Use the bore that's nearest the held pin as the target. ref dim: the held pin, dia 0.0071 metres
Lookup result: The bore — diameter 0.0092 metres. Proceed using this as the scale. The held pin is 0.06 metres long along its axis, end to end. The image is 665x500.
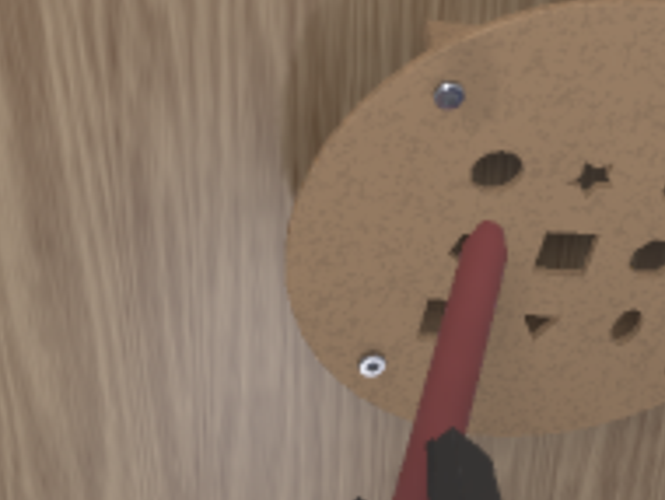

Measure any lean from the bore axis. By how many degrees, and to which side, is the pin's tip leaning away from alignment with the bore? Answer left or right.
24 degrees, right
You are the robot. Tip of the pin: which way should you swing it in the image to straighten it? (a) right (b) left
b
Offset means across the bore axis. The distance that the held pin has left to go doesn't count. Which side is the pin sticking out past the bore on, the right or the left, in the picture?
left
